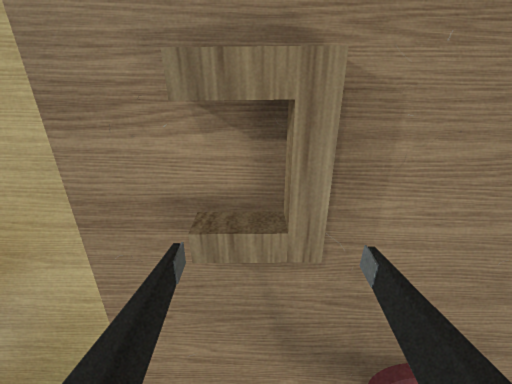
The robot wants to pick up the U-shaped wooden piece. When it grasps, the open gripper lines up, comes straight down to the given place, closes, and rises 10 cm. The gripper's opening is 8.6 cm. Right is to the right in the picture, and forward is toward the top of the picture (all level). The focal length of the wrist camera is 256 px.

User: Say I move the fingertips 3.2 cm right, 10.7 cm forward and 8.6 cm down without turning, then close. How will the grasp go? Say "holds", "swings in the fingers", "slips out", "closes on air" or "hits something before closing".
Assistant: closes on air

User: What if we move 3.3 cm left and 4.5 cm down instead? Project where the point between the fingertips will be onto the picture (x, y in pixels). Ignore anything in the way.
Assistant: [218, 208]

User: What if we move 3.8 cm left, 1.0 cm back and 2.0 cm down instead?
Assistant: [205, 245]

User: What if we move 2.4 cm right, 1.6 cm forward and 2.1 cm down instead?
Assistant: [316, 204]

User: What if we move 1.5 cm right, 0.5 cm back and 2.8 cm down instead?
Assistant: [295, 229]

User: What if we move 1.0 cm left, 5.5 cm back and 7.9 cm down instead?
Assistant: [254, 245]

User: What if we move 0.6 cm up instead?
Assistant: [274, 262]

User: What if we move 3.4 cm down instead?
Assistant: [270, 218]

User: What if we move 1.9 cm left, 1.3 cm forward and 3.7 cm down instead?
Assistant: [238, 196]
